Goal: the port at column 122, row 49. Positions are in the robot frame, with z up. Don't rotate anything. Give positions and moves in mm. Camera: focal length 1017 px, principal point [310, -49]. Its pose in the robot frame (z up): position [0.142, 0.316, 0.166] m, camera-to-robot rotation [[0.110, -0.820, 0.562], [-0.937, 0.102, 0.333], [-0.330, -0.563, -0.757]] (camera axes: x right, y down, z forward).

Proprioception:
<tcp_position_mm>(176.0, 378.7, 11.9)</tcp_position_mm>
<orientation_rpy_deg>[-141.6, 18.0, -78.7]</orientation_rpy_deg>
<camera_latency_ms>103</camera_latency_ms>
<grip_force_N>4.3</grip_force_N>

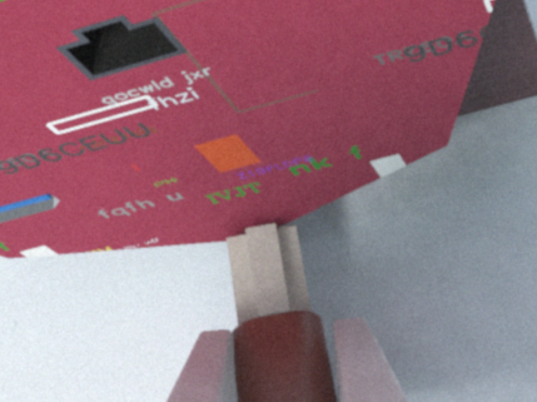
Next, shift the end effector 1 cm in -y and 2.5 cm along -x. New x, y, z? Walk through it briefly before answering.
Now at (176.0, 378.7, 11.9)
Move by (-25.0, -10.0, 0.0)
x: 176.0 - 25.0 = 151.0
y: 378.7 - 10.0 = 368.7
z: 11.9 + 0.0 = 11.9
Answer: (151.0, 368.7, 11.9)
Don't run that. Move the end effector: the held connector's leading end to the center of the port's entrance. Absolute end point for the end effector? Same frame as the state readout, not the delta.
(178.7, 374.3, 71.1)
